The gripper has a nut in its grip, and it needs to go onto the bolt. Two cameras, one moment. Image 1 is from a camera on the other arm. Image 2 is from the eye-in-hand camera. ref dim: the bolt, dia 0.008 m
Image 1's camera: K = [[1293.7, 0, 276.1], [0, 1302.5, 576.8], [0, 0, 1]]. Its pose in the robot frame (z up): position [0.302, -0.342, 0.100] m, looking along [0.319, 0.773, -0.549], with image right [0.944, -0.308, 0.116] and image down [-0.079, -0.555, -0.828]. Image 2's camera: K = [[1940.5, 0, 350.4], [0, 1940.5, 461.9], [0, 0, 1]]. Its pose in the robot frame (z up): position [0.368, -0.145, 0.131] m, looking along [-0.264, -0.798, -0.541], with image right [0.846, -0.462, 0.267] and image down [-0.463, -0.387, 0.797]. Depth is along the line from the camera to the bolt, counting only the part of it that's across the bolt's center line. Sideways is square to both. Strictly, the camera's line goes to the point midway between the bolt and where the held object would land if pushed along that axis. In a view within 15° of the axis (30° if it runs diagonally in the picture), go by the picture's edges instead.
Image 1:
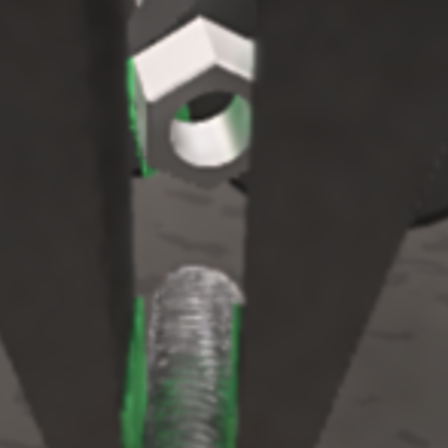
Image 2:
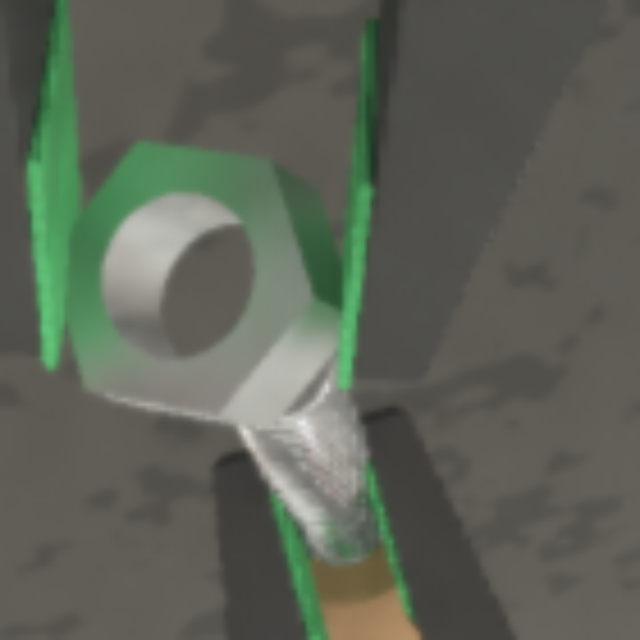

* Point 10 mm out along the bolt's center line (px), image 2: (245, 299)
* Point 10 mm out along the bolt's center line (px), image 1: (204, 245)
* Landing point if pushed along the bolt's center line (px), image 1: (202, 243)
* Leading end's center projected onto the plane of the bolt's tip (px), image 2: (299, 448)
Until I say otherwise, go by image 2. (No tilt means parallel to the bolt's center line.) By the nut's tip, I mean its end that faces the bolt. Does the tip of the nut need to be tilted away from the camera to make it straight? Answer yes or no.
no
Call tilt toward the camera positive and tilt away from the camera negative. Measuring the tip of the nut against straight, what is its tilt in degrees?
-8.4°
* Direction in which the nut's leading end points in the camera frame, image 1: [0.25, 0.80, -0.55]
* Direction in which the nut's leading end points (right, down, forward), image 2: [0.34, 0.10, 0.93]
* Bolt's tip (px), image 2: (274, 366)
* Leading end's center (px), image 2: (232, 300)
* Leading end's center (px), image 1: (213, 129)
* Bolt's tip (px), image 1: (199, 304)
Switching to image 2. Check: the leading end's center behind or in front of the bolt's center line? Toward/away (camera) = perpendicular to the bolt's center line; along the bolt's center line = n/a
In front
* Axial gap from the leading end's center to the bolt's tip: 21.4 mm
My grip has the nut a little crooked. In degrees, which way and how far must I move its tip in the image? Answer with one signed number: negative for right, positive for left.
16.8°
